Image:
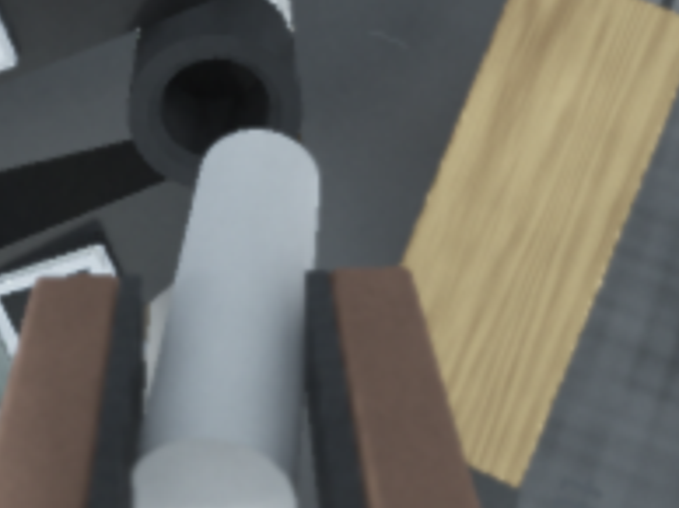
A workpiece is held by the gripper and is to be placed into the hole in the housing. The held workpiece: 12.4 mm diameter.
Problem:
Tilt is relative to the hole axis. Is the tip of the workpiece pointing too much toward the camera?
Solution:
Yes

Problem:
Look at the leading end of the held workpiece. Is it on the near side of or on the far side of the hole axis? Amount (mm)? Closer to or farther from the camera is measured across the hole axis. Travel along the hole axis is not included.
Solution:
Near side, 0.2 mm
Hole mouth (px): x=215, y=114
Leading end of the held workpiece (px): x=259, y=181
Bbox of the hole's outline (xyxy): [159, 63, 270, 163]
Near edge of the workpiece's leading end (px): x=257, y=130
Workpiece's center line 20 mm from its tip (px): x=239, y=313
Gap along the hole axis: 14.9 mm
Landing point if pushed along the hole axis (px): x=255, y=110
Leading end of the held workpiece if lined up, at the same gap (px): x=215, y=185
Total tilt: 7.4 degrees
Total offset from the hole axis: 4.6 mm
